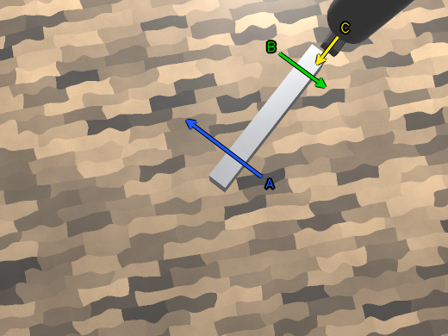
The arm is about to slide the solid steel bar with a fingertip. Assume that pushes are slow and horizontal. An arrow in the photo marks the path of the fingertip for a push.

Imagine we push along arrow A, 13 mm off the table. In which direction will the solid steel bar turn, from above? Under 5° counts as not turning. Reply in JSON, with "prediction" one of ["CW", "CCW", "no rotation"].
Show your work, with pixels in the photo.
The push goes from (260, 176) to (187, 120).
In the photo, it goes mostly left.
The center of mass is at (267, 120).
The push's line passes below the center of mass.
Pushing left, below the center of mass, turns it clockwise.
Answer: {"prediction": "CW"}
